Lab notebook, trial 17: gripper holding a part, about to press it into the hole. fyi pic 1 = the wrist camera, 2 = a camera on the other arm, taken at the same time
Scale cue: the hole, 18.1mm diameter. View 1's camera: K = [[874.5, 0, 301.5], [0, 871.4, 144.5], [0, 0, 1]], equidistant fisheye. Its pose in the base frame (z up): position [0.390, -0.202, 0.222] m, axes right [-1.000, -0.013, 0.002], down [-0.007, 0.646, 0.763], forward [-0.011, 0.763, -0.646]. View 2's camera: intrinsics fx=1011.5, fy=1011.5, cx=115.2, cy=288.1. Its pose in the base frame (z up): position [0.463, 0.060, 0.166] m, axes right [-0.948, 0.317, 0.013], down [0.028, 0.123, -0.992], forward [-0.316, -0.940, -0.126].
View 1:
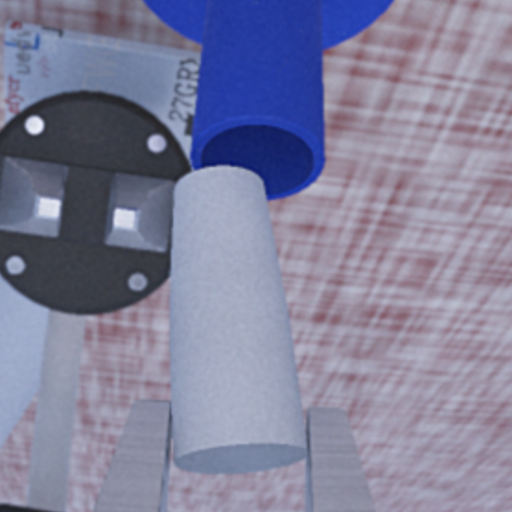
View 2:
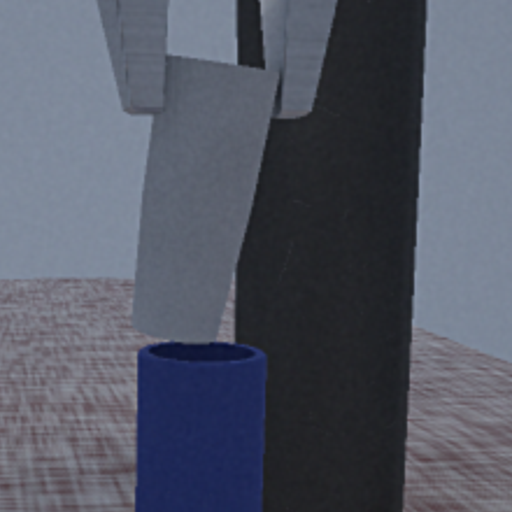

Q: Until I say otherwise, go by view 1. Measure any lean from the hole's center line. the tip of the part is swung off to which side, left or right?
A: left
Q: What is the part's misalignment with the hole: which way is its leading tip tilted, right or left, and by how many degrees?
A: Left, 7 degrees
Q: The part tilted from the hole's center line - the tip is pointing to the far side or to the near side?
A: Near side
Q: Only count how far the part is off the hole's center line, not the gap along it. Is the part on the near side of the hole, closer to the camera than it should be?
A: No
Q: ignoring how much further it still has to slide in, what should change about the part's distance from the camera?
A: make it closer
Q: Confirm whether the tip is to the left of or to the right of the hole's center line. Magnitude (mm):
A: 6 mm left
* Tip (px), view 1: (219, 190)
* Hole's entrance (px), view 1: (257, 162)
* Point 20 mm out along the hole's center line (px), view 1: (253, 268)
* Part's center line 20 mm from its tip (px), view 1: (228, 306)
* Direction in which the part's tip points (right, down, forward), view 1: [-0.11, -0.83, 0.54]
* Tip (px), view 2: (173, 330)
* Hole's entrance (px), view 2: (201, 351)
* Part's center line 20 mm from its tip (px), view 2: (194, 211)
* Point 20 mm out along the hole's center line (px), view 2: (204, 232)
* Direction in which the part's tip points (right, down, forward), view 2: [-0.16, 0.97, 0.20]
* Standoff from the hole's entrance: 4 mm
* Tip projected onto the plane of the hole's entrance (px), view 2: (173, 355)
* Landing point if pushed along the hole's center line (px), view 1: (220, 169)
